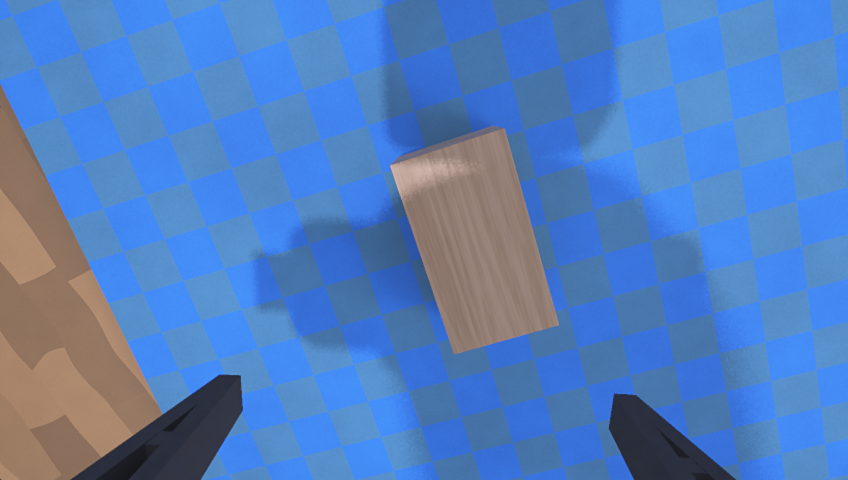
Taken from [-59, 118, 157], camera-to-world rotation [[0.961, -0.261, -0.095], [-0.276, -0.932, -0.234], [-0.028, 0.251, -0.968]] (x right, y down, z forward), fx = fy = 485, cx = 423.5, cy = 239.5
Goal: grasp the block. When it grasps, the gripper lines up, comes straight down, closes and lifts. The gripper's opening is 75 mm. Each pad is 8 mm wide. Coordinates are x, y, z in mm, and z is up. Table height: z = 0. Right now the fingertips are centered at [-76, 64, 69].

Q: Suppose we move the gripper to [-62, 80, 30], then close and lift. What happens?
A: The fingers miss it, and close on air.
